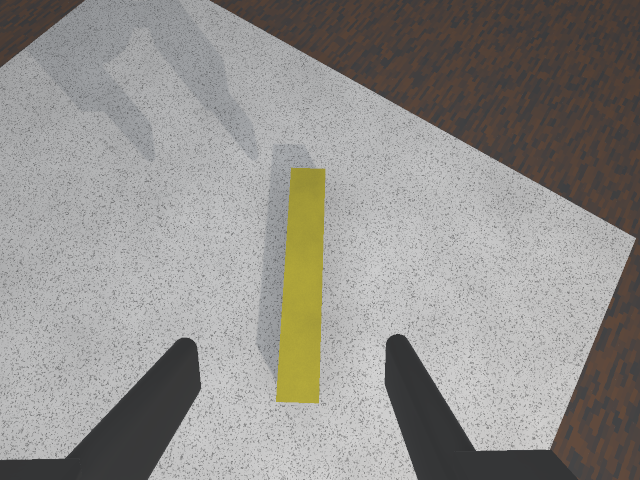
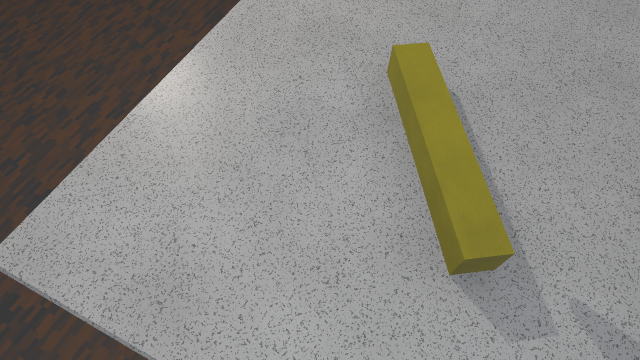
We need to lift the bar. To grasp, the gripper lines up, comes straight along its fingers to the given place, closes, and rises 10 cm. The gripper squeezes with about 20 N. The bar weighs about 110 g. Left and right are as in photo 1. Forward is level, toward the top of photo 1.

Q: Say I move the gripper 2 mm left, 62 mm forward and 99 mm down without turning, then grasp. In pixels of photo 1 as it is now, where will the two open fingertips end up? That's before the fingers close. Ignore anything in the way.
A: (260, 256) and (348, 255)

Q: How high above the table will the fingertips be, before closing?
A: 16 mm

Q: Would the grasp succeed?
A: Yes.

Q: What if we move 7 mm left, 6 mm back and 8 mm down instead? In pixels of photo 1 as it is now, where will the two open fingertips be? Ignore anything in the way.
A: (188, 379) and (364, 376)

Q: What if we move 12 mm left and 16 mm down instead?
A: (187, 359) and (347, 357)
